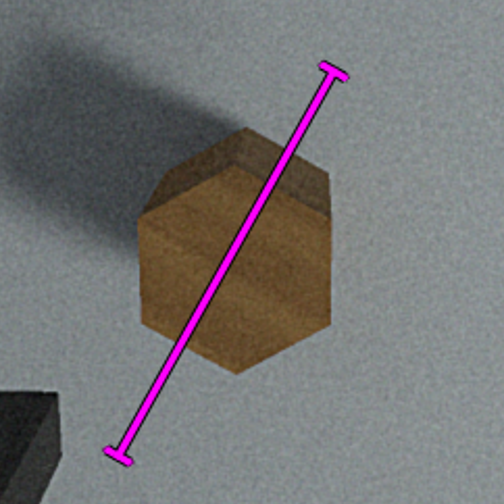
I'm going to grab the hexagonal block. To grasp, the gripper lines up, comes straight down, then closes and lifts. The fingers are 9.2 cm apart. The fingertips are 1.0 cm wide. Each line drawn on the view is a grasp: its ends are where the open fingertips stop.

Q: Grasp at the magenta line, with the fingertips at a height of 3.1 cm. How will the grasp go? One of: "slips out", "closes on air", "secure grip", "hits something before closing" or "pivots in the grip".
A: secure grip
